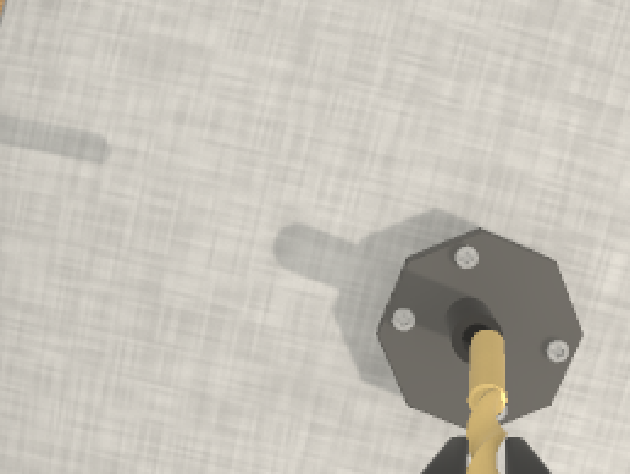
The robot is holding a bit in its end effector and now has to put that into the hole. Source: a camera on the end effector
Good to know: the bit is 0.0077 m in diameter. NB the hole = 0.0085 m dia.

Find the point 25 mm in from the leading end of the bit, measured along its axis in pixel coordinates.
(487, 391)
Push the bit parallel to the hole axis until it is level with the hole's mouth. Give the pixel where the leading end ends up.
(472, 312)
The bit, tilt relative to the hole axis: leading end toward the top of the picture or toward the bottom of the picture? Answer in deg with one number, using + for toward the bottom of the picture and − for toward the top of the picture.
-11
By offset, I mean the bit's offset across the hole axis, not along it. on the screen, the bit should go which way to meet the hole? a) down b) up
a
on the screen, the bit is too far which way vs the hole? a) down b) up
b
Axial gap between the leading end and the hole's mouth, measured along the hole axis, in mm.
Unclear from nearly end-on: about 23 to 50 mm. A side view would settle it.
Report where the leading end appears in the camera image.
(487, 343)
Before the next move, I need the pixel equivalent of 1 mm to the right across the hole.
3.7
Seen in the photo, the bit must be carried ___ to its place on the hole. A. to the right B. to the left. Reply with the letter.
A
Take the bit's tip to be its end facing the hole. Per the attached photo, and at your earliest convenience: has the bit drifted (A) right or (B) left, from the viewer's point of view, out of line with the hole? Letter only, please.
B
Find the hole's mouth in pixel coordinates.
(477, 339)
